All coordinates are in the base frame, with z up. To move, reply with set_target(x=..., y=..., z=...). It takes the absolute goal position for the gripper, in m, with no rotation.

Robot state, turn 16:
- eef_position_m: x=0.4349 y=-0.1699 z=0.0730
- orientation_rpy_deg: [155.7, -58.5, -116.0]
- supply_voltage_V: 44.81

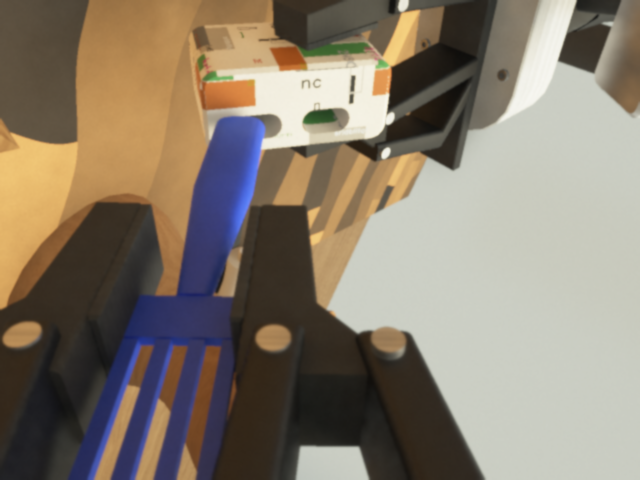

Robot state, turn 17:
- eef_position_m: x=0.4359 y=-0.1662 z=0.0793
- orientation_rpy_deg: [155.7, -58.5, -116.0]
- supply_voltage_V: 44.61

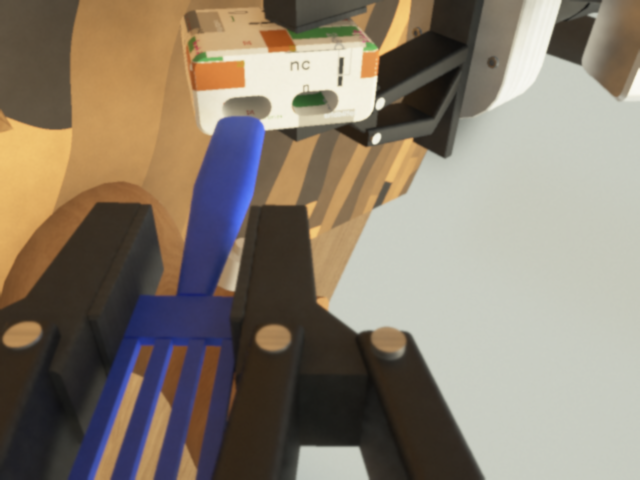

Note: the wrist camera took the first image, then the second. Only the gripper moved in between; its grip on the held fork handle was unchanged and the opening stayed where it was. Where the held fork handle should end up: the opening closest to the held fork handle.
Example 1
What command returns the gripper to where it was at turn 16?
set_target(x=0.4349, y=-0.1699, z=0.0730)

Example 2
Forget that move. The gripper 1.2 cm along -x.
set_target(x=0.4239, y=-0.1662, z=0.0793)
